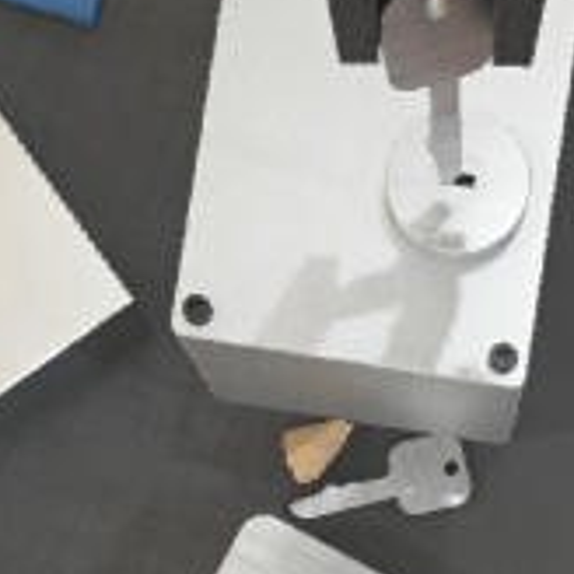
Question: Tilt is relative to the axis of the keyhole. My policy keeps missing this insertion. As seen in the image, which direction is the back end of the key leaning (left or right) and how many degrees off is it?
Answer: Left, 3 degrees
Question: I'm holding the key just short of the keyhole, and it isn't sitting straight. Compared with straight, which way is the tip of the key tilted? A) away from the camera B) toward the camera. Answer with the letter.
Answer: B
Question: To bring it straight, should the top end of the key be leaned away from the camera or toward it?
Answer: Lean it 4 degrees toward the camera.
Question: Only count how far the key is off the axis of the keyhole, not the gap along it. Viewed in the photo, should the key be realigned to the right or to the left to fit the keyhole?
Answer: Right
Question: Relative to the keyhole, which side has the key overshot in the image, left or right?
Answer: Left
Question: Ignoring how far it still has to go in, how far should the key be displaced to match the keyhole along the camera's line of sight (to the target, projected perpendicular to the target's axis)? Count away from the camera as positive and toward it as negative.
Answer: +4 mm
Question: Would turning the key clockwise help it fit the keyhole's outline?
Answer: Yes.
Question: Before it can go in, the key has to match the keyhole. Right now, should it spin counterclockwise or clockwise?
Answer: clockwise
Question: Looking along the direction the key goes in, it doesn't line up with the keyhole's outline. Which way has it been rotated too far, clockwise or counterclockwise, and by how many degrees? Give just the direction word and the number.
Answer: counterclockwise 23
